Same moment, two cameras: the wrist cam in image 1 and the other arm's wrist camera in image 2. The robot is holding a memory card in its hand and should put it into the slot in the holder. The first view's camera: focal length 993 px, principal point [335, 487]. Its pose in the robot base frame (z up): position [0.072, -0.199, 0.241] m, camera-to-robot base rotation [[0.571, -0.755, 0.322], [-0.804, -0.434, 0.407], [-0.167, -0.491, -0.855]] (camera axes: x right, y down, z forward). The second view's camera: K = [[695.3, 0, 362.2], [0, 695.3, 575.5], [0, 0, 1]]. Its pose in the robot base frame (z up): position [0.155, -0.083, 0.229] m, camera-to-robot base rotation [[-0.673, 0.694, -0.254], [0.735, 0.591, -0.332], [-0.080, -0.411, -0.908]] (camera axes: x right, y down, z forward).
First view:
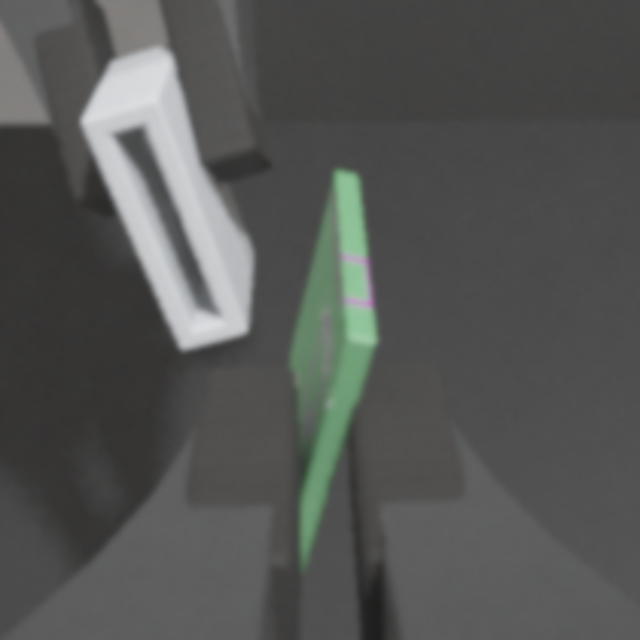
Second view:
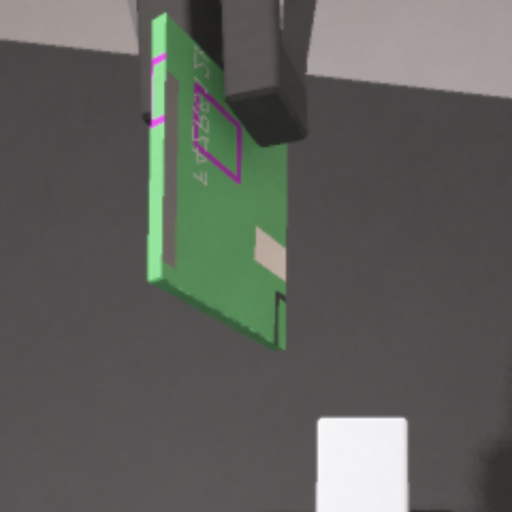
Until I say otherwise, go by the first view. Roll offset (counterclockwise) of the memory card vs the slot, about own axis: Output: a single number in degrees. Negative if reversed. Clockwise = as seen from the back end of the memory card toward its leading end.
-29
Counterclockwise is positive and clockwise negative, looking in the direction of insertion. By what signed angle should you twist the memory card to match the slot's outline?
+29°
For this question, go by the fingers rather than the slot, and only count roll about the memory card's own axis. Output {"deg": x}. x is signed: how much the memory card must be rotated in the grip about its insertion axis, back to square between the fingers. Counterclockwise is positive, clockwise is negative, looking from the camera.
{"deg": 15}
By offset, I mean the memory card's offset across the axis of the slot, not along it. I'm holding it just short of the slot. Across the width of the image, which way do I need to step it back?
To the left.
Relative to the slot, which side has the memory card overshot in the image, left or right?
Right
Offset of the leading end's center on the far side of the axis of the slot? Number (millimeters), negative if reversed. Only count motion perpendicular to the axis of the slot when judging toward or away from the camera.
-5.7
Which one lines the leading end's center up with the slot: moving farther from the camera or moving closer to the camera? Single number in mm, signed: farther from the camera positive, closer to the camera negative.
5.7
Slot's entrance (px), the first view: [169, 235]
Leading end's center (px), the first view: [318, 281]
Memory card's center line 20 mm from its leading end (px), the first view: [321, 384]
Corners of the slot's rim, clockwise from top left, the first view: [111, 137], [143, 128], [221, 321], [193, 329]
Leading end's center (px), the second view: [224, 319]
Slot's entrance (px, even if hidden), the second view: [362, 453]
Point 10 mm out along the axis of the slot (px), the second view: [362, 374]
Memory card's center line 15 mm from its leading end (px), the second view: [225, 207]
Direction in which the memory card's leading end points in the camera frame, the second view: [0.00, 1.00, -0.06]
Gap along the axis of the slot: 17.9 mm
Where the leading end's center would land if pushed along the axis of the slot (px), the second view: [222, 456]
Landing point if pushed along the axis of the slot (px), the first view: [316, 211]
